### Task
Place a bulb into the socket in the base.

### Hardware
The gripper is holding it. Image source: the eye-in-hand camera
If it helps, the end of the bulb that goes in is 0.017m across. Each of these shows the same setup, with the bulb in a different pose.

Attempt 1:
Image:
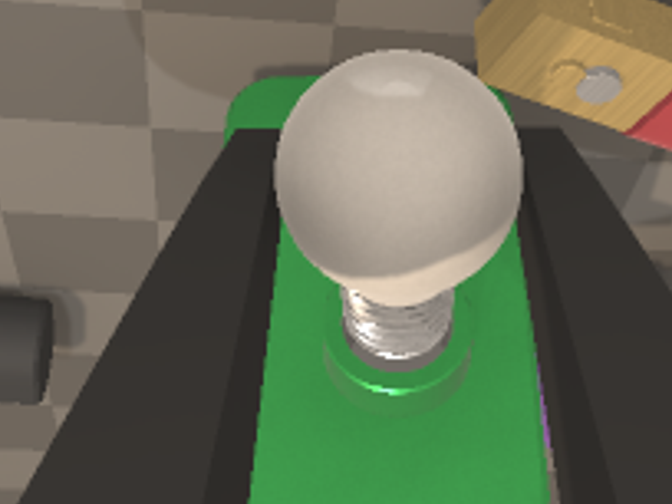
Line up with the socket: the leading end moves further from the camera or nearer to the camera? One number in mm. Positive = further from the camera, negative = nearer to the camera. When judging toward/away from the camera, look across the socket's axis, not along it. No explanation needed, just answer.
0
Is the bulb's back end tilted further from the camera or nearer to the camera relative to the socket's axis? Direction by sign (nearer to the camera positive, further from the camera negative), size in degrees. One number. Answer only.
0
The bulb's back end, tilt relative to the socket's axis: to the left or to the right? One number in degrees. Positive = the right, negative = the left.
0

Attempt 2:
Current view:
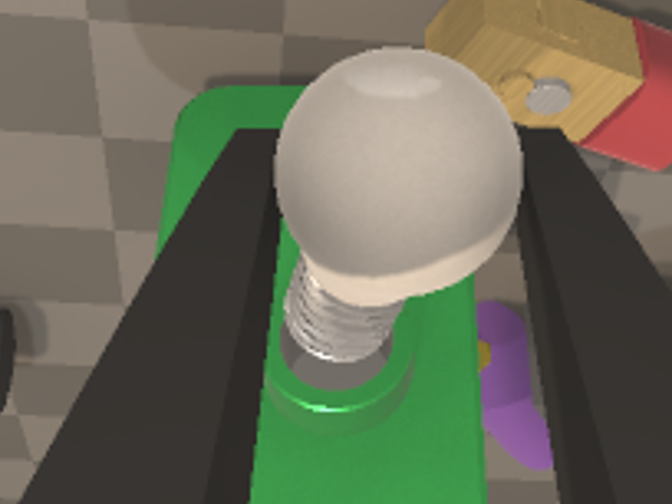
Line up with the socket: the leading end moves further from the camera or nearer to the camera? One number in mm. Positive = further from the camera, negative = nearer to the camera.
-2
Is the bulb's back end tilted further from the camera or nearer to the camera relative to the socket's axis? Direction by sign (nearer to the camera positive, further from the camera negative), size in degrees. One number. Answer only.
-1
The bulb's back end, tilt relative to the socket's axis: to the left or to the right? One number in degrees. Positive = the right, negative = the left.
15

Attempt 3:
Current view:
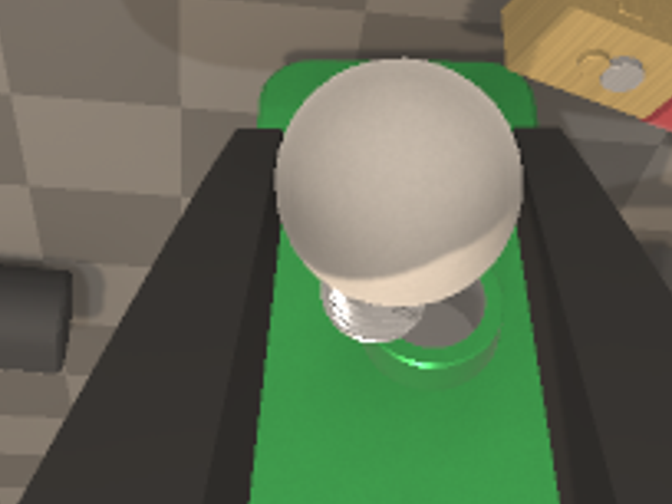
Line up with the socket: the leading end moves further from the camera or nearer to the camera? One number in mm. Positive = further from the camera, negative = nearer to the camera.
4
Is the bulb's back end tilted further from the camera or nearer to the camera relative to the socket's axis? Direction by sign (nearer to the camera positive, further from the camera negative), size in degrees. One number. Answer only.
5
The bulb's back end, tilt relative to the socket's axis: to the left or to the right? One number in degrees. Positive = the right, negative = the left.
5

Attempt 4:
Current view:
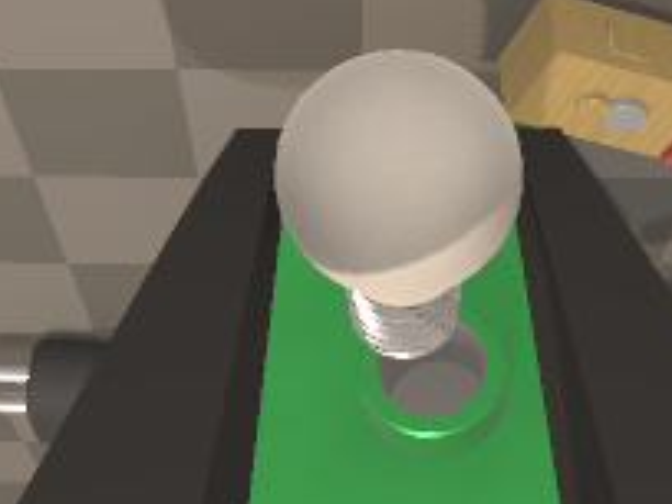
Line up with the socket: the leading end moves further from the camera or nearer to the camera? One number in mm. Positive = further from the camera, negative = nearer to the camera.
-4
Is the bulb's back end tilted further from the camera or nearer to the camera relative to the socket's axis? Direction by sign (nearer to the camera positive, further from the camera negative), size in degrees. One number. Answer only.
1
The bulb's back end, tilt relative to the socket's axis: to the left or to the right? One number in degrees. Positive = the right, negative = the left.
4

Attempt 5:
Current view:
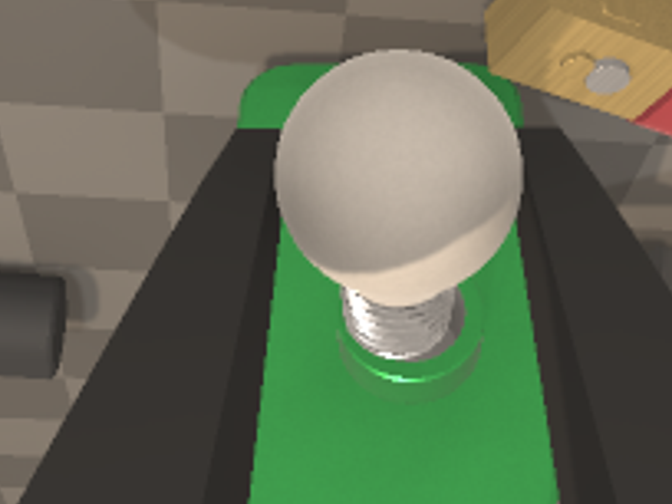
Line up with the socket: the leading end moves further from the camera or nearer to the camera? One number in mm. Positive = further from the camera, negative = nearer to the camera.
3
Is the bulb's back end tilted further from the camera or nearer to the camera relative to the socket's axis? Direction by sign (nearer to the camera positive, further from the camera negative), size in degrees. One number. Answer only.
-2
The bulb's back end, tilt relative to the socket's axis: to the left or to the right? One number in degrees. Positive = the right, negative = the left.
0
